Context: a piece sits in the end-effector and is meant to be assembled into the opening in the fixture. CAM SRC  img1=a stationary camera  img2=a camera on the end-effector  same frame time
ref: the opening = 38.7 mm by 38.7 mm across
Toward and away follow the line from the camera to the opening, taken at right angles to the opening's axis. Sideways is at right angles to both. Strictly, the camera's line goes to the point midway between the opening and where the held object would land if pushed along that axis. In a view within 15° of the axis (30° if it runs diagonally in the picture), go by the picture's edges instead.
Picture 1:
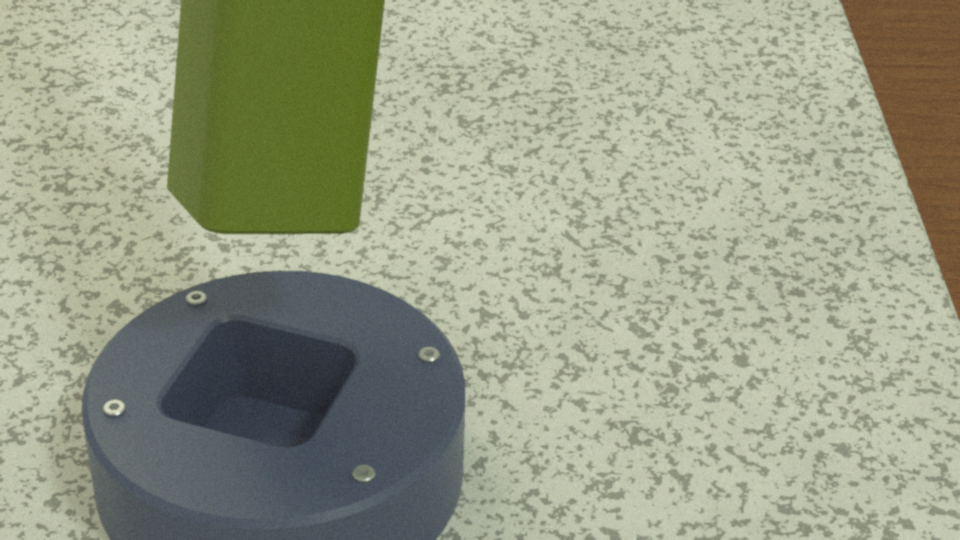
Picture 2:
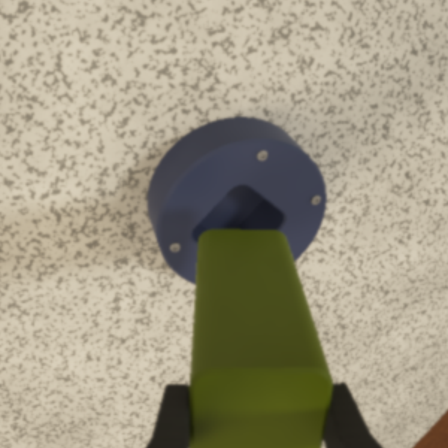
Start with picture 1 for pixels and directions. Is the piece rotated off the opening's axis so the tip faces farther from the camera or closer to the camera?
Closer
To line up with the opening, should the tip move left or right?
Left
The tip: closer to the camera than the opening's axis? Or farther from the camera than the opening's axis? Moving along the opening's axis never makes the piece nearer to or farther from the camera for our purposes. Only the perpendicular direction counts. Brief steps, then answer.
Picture 1: tip at [261, 210], opening at [260, 378]
Picture 2: tip at [241, 269], opening at [239, 227]
Let g be the gap along the axis, d the offset away from picture 1's camera, and s the offset to the right in picture 1
s ≈ 3.0 mm
In picture 1 it looks 39.0 mm out along the axis: 0.75 g + 0.66 d = 39.0
In picture 2 it looks 16.3 mm out along the axis: 0.64 g - 0.52 d - 0.56 s = 16.3
Solving: g = 39.6 mm, d = 14.1 mm
Final answer: Farther
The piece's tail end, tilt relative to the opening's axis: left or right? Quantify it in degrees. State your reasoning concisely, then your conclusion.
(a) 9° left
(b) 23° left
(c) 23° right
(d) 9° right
Tip at [261, 210]
30 mm back along its center line: [273, 85]
If it were straight, that would be at [254, 101]
The difference has a component of 20.2 px right
At about 4.46 px/mm, that's 20.2 / 4.46 = 4.5 mm
Its tail end leans asin(4.5 / 30) = 9° that way, so its tip points left
Final answer: d
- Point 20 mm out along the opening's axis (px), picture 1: [255, 314]
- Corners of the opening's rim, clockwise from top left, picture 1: [221, 312], [363, 347], [302, 450], [150, 410]
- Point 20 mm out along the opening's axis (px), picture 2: [253, 250]
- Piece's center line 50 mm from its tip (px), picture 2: [248, 330]
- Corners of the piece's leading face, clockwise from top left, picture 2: [200, 230], [285, 231], [279, 305], [200, 304]
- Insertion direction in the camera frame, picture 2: [-0.27, -0.51, 0.82]
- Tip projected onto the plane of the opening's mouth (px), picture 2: [216, 220]
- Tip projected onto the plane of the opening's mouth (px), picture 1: [269, 339]
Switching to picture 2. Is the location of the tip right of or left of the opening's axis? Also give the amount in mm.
Left, 8.6 mm
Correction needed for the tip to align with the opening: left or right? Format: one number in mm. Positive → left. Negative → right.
-8.6
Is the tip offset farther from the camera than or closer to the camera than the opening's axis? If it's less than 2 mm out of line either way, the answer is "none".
Closer
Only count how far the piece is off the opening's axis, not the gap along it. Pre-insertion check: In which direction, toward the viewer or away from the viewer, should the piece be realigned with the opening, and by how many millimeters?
Away from the viewer, 11.6 mm
